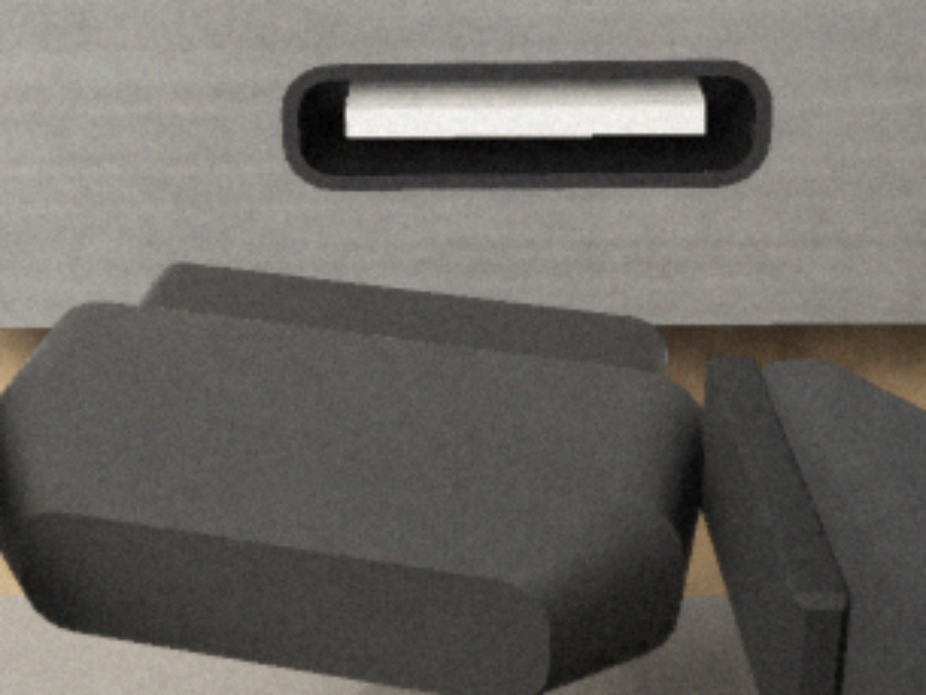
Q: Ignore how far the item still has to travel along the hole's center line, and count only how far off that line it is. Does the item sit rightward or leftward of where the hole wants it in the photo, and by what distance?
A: Leftward, 8 mm
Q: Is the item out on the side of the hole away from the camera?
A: Yes
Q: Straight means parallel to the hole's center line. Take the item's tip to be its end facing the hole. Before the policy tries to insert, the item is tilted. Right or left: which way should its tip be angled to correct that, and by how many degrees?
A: Left, 13 degrees
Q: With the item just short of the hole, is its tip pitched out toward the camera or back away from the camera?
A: Out toward the camera
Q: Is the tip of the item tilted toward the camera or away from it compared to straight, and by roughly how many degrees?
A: Toward the camera, 3°
